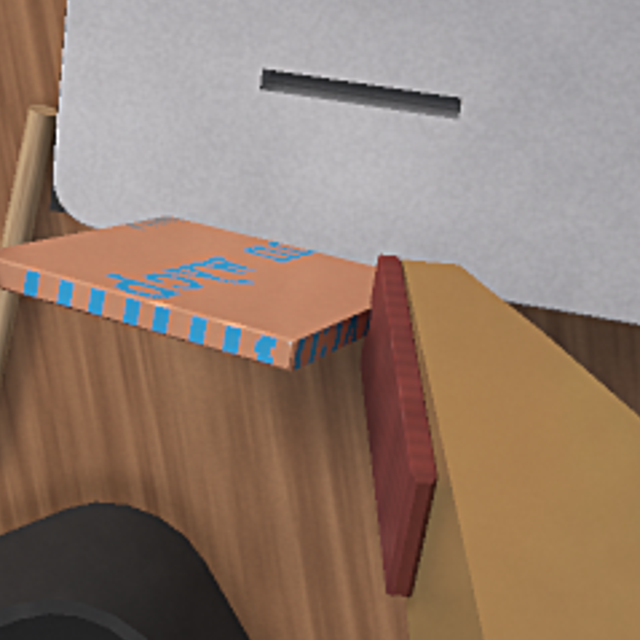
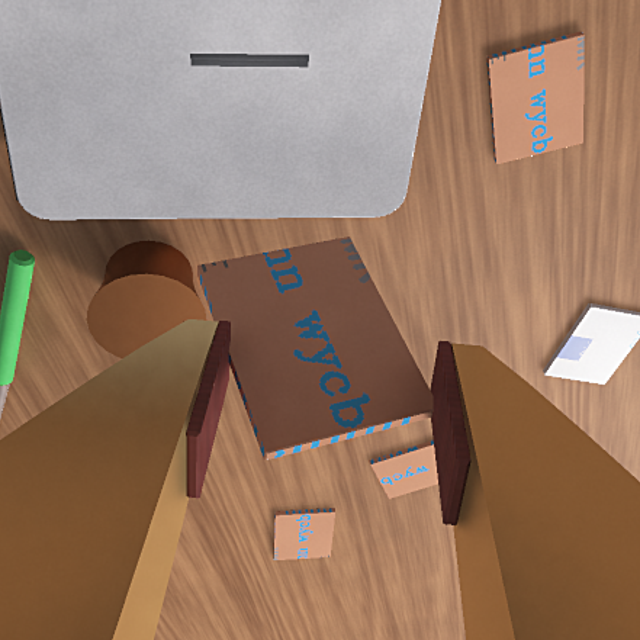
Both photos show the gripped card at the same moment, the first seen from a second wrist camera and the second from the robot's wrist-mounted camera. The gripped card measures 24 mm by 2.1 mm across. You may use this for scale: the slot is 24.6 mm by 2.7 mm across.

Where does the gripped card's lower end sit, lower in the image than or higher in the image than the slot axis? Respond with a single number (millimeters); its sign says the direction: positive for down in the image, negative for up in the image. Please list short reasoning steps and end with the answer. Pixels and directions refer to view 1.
Leading end at [293, 258], slot at [359, 93]
Gap along the axis ≈ 64.6 mm
Pushed straight in, it lands at [363, 80]
Its miss has a component of 13.9 px up in the image
Scale that way ≈ 7.88 px/mm
Offset = 13.9 / 7.88 = 1.8 mm
So: -1.8

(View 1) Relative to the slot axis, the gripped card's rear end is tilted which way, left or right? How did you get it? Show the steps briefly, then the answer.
Leading end at [293, 258]
30 mm back along its center line: [138, 305]
If it were straight, that would be at [234, 411]
The difference has a component of 102.8 px left
At about 14.69 px/mm, that's 102.8 / 14.69 = 7.0 mm
Its rear end leans asin(7.0 / 30) = 13° that way, so its leading end points right
So: left

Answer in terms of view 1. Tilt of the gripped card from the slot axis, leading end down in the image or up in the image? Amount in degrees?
down, 12°

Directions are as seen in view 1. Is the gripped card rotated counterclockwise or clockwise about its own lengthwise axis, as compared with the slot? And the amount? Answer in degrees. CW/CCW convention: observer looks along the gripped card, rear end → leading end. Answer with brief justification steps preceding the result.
Across its leading end, its midline runs from [291, 270] to [295, 246]
Matched to the slot, that would run from [291, 270] to [295, 246]
So it's rolled about 0°
So: 0°

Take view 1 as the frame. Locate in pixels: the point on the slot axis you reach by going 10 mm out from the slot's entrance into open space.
[351, 114]

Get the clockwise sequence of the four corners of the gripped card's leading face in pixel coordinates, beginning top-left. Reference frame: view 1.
[169, 215], [433, 280], [428, 305], [165, 238]

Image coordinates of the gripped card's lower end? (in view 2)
[274, 254]

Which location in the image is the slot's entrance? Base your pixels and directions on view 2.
[250, 60]

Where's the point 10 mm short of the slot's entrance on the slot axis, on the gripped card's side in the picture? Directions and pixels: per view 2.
[253, 81]

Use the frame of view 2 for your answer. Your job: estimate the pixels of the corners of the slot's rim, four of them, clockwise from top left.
[190, 53], [309, 54], [308, 67], [190, 66]

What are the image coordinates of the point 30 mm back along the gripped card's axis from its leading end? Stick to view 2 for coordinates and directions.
[348, 421]

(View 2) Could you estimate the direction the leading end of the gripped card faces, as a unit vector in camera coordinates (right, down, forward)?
[-0.32, -0.75, 0.58]

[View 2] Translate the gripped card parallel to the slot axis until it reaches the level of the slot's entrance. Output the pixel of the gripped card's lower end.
[248, 68]

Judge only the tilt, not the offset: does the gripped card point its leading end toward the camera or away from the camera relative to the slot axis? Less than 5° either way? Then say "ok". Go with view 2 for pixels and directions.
toward

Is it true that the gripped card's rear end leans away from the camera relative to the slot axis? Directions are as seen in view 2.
yes

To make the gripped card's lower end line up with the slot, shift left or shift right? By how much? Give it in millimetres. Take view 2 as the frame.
right, 0.5 mm
